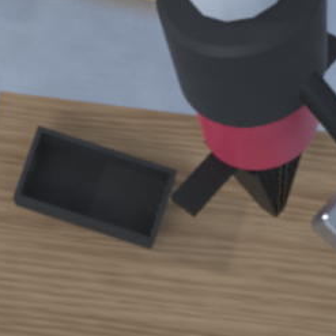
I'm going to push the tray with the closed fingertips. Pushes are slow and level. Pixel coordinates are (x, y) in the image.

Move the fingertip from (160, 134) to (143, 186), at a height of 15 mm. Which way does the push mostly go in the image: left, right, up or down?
down

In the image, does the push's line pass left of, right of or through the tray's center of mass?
Right of it

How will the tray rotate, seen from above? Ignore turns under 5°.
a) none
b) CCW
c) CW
c
